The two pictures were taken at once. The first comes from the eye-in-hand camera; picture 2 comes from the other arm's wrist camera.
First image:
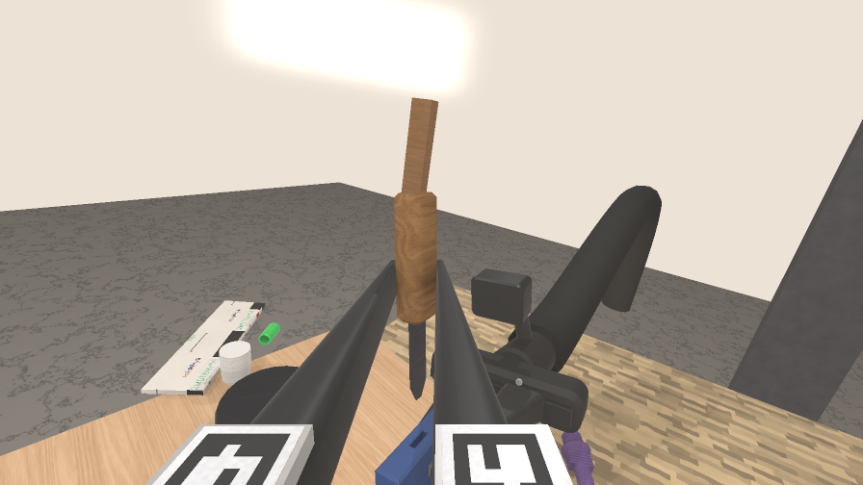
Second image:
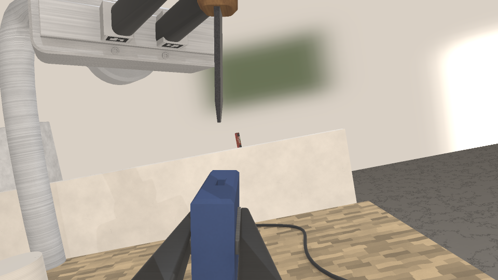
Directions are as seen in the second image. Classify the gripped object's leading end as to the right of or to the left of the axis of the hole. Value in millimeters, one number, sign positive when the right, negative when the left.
0
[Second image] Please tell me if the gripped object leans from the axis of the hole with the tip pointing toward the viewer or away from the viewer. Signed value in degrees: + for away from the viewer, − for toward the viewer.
0
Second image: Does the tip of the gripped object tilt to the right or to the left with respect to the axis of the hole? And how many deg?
0 degrees
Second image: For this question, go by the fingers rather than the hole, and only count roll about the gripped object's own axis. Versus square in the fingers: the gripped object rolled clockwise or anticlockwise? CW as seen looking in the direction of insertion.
clockwise
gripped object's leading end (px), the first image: [418, 397]
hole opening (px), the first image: [418, 438]
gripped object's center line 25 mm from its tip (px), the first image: [417, 349]
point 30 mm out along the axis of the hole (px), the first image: [418, 383]
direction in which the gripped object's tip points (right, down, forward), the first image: [0.00, 0.98, 0.21]
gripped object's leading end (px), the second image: [219, 122]
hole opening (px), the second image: [220, 181]
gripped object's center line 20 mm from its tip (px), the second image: [218, 69]
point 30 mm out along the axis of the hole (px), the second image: [219, 103]
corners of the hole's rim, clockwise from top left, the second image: [217, 178], [225, 178], [222, 184], [214, 184]
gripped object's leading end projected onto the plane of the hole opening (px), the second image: [219, 181]
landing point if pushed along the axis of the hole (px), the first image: [418, 438]
